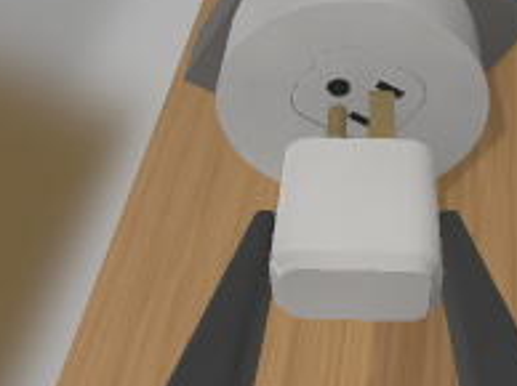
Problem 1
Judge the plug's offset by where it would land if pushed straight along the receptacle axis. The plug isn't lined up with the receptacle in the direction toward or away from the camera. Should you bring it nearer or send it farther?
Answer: Nearer
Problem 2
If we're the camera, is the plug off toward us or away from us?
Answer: away from us
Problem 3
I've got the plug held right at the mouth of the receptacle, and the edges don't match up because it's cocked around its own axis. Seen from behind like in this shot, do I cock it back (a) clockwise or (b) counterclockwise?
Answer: a
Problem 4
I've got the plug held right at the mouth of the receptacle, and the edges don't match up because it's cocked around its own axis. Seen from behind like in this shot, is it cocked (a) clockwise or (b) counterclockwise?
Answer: b
